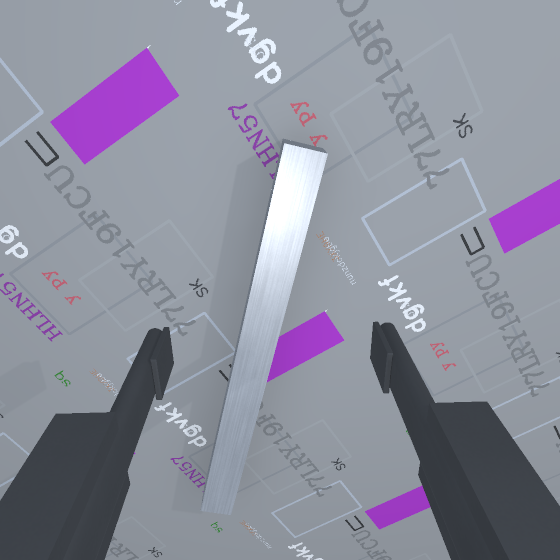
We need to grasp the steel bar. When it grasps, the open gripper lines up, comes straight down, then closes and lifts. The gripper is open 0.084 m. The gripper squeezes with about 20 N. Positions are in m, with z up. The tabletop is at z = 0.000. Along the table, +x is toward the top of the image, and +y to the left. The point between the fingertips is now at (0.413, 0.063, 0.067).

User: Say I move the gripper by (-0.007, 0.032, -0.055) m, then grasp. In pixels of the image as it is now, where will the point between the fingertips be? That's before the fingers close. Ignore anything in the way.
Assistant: (210, 300)

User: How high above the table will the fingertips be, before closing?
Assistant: 0.012 m

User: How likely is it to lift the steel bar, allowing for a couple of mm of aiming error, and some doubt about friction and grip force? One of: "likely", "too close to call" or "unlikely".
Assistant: unlikely

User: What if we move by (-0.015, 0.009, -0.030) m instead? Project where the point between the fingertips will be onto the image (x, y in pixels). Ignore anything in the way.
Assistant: (253, 336)

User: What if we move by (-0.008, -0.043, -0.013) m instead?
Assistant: (366, 340)

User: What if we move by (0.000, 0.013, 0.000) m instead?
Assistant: (240, 343)

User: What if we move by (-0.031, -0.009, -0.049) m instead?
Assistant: (288, 343)

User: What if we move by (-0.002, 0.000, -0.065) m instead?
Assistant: (270, 283)

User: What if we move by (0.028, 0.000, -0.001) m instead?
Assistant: (271, 280)
